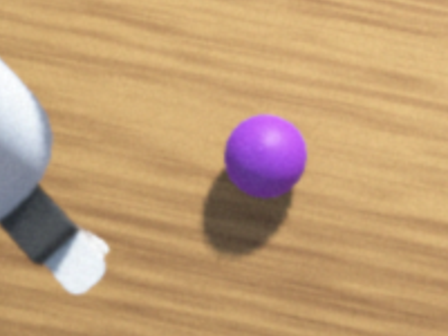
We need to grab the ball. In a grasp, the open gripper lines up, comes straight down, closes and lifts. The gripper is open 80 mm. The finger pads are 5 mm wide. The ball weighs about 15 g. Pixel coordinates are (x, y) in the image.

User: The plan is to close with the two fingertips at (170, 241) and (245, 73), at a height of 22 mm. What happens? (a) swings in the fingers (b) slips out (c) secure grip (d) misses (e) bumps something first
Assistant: d
